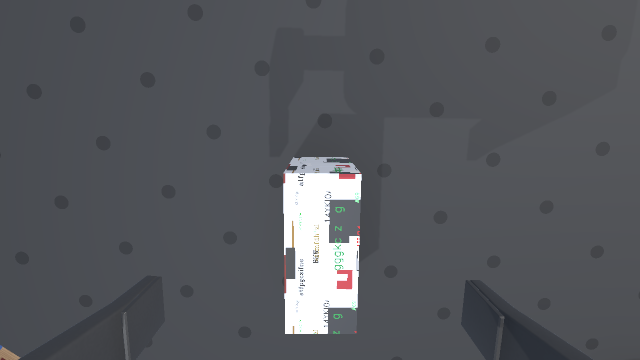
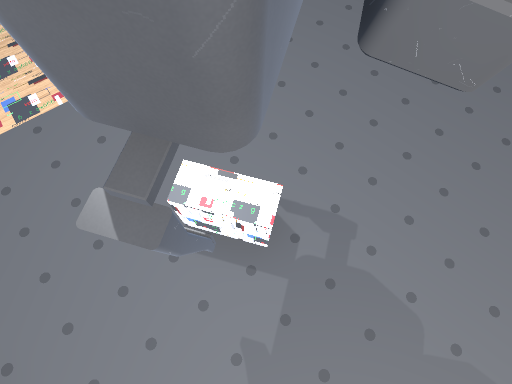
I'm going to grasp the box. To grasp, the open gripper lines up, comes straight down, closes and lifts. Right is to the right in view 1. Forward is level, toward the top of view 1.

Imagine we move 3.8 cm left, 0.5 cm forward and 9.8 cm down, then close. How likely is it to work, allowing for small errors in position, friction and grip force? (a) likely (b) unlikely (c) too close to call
b

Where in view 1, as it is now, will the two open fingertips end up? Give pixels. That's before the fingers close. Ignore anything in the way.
(172, 211) and (340, 213)
